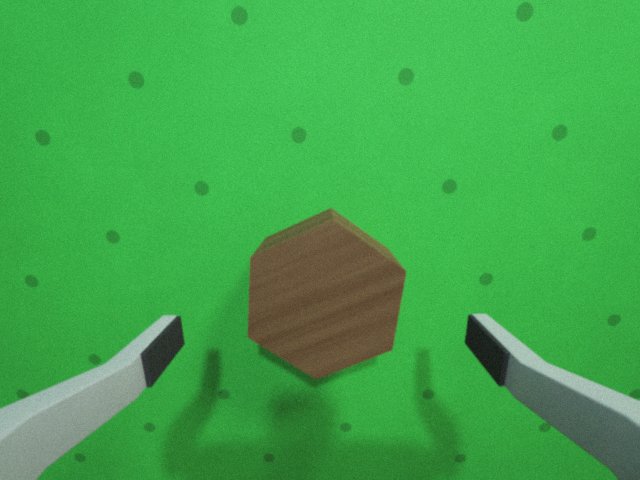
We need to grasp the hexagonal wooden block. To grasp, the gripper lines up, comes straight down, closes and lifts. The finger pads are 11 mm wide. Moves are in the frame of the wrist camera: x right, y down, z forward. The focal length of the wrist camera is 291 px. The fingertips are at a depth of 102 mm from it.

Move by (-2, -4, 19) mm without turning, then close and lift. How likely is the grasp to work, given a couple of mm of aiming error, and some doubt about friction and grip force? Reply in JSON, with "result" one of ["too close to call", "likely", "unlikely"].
{"result": "too close to call"}

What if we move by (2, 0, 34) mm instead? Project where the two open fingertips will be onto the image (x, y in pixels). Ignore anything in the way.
(220, 307) and (432, 306)

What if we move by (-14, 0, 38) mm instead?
(191, 306) and (397, 305)
